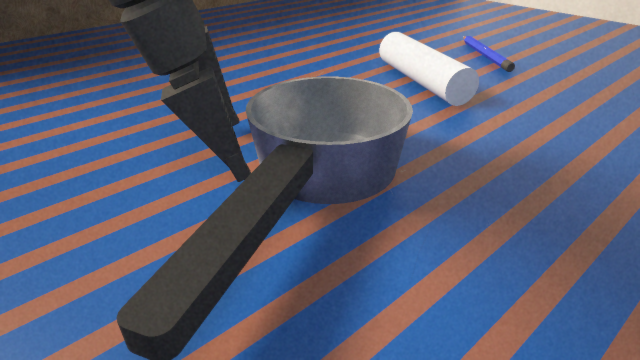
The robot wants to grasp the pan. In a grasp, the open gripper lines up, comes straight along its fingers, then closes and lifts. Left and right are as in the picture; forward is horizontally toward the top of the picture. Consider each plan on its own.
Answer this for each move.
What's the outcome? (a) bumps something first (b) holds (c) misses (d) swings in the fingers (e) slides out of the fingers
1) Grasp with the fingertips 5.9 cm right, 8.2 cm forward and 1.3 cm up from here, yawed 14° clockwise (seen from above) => a
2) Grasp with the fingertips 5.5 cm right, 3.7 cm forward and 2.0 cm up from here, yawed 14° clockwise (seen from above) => d
